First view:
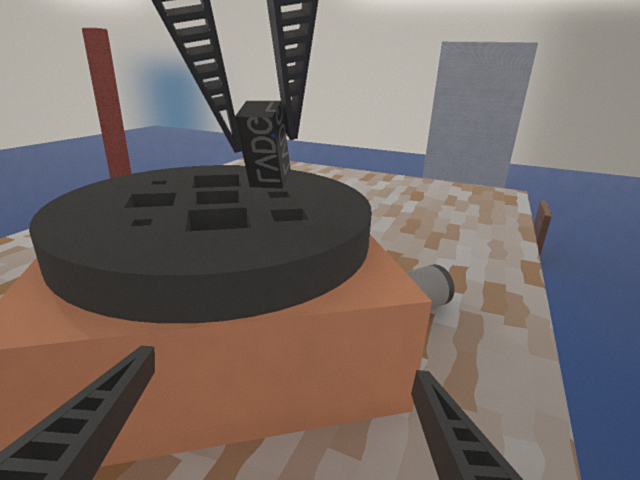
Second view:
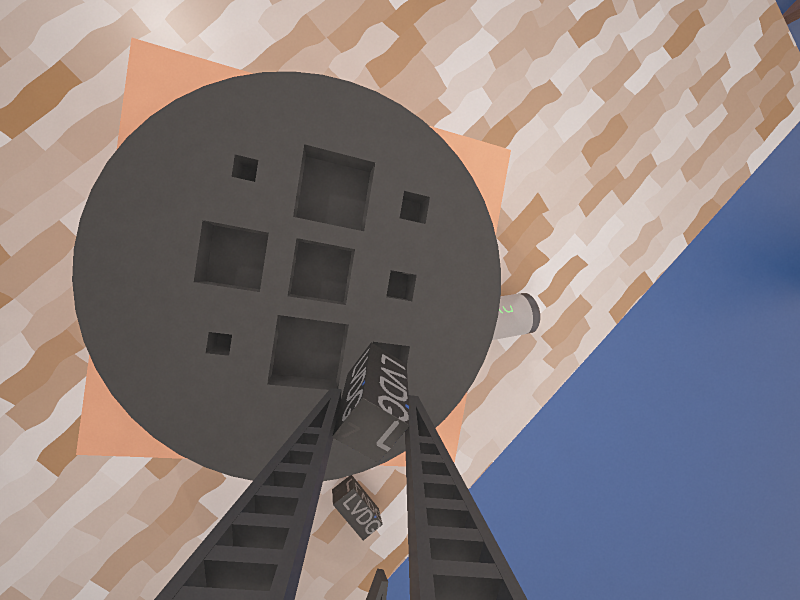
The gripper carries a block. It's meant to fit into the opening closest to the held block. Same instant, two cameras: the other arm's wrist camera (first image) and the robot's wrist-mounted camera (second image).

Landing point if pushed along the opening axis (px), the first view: (271, 214)
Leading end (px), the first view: (270, 178)
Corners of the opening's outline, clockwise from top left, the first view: (269, 210), (302, 208), (309, 219), (274, 221)
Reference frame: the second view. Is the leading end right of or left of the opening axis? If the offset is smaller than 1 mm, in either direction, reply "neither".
Left
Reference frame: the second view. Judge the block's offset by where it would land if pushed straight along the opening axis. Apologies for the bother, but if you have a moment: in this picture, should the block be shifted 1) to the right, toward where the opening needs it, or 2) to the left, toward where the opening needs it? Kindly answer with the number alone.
1
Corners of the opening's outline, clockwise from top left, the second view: (372, 341), (410, 346), (403, 383), (366, 379)
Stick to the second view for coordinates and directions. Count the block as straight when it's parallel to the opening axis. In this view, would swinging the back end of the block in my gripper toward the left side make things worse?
Yes
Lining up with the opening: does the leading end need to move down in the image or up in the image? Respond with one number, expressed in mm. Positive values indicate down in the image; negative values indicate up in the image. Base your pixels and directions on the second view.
+3.9
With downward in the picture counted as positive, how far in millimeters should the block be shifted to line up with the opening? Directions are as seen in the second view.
+3.9 mm
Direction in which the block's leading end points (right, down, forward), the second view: [-0.01, -0.32, 0.95]
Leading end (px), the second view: (377, 368)
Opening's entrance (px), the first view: (289, 214)
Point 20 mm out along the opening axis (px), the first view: (289, 183)
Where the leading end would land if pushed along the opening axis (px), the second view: (370, 357)
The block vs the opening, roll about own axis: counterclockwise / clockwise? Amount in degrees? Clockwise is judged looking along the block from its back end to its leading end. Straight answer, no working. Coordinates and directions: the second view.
Clockwise, 23.7°
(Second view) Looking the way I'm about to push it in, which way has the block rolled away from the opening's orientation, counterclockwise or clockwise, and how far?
Clockwise, 23.7°.
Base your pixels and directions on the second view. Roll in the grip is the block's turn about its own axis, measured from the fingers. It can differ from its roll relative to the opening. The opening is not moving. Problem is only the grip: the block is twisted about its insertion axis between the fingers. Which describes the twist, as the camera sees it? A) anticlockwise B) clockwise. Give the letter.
B
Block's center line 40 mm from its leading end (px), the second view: (371, 425)
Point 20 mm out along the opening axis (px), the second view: (396, 373)
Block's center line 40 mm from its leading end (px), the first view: (259, 114)
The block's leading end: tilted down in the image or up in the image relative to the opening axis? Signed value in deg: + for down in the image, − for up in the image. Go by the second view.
-14.2
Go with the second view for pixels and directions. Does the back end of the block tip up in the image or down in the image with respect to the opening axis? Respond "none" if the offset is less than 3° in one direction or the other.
Down
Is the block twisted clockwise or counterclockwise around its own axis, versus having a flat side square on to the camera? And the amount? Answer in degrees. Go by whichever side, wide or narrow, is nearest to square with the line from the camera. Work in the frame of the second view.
Clockwise, 29.0°
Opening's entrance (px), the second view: (388, 362)
